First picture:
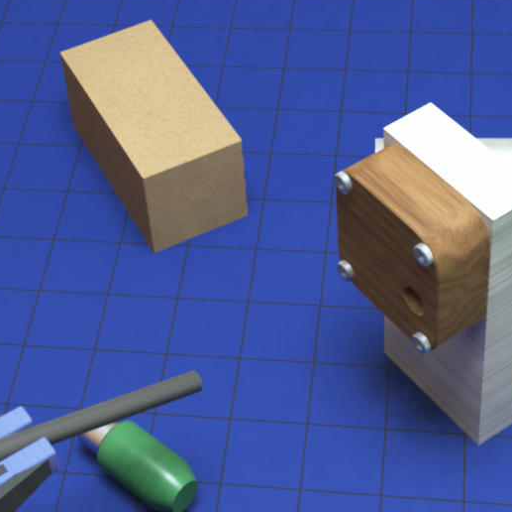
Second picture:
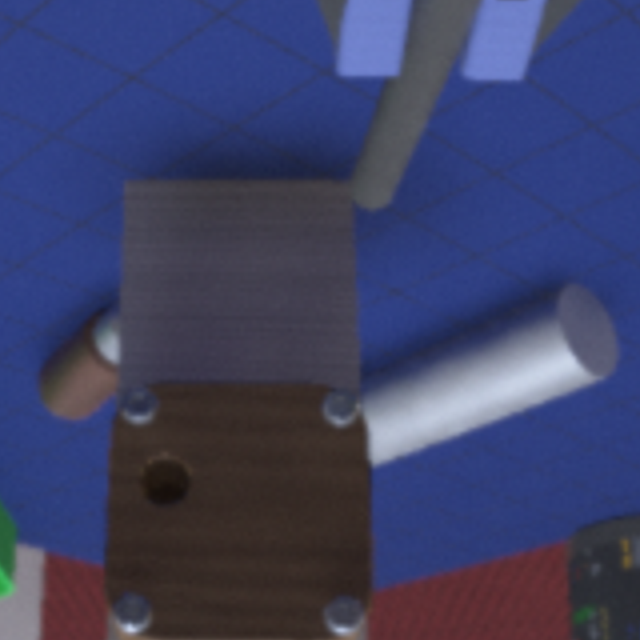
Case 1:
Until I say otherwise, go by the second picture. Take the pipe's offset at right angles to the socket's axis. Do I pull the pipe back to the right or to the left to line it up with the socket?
left
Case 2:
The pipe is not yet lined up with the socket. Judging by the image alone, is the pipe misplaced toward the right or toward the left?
Toward the right
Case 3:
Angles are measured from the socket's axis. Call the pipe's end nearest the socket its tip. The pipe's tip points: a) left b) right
a
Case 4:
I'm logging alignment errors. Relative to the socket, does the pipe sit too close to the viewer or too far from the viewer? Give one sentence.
It sits too far from the viewer.
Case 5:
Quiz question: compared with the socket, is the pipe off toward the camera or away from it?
Away from it
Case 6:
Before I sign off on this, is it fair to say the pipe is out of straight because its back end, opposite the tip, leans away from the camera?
No
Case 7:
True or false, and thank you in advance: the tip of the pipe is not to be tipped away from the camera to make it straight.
True
